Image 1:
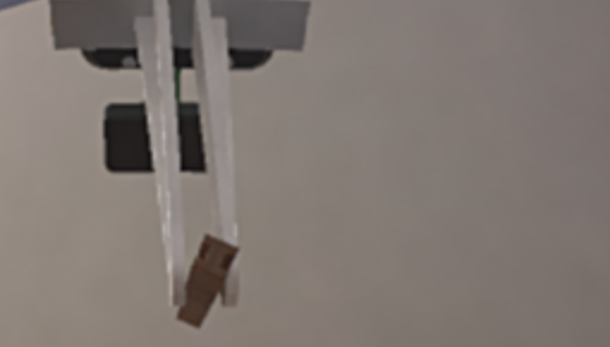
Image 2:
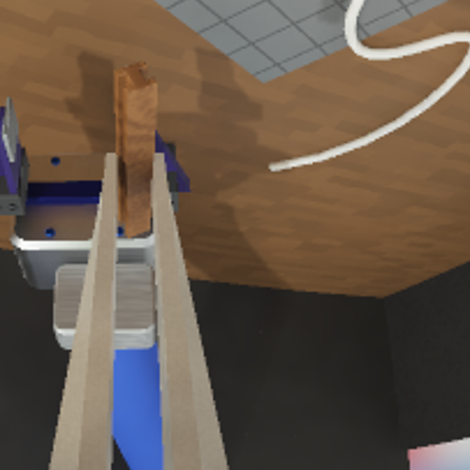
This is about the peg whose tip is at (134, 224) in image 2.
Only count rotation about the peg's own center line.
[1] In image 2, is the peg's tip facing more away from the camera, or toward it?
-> Away
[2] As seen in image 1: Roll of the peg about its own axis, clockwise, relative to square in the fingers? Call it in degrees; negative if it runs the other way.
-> 24
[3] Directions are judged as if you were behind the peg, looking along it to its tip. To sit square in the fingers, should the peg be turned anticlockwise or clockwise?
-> Clockwise
